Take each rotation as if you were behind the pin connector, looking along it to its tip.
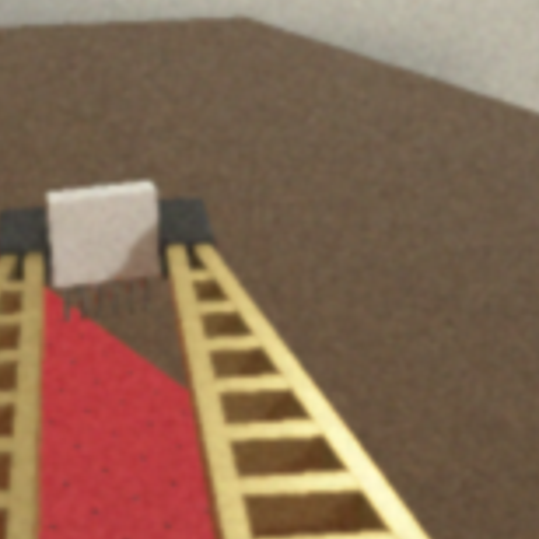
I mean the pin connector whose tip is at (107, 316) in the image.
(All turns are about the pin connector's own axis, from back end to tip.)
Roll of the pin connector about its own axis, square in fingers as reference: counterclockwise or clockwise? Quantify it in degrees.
9° counterclockwise
